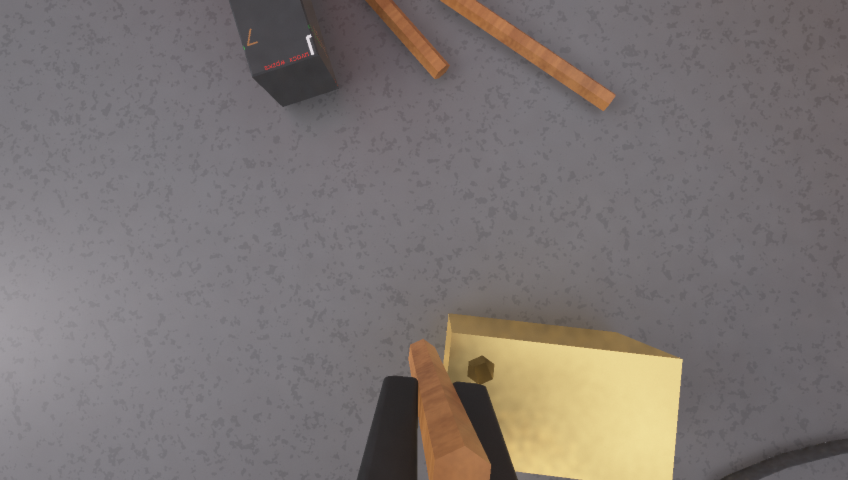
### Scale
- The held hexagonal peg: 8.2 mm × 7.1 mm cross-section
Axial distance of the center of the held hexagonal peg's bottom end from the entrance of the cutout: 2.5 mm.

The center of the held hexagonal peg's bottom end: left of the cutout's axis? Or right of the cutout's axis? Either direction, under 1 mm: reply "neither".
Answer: Left
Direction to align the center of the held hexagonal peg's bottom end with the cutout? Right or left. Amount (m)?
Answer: Right, 0.0169 m
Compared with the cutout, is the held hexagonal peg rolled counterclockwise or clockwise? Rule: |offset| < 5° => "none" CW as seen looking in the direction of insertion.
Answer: none
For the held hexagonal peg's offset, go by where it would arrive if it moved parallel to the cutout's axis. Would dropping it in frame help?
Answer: Yes
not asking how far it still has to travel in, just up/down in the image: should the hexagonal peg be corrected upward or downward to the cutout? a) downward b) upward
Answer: a
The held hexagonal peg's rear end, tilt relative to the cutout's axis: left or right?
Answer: Right
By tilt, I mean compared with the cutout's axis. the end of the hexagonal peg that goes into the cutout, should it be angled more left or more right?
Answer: right
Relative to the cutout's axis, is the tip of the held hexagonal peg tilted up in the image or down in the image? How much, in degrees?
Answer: Up, 1°
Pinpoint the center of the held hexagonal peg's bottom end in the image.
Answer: (421, 353)
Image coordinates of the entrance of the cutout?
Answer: (480, 370)
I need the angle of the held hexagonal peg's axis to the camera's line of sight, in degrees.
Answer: 12°
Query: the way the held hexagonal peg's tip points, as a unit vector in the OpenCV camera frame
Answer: [-0.06, 0.04, 1.00]
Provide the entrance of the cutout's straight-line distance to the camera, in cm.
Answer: 15.1 cm
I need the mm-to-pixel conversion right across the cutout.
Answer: 3.5
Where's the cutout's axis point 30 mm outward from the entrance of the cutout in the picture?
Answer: (491, 398)
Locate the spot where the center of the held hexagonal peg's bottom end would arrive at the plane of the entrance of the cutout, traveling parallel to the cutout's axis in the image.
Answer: (422, 351)
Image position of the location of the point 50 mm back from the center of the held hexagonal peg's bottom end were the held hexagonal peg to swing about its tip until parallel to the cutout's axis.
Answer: (411, 402)
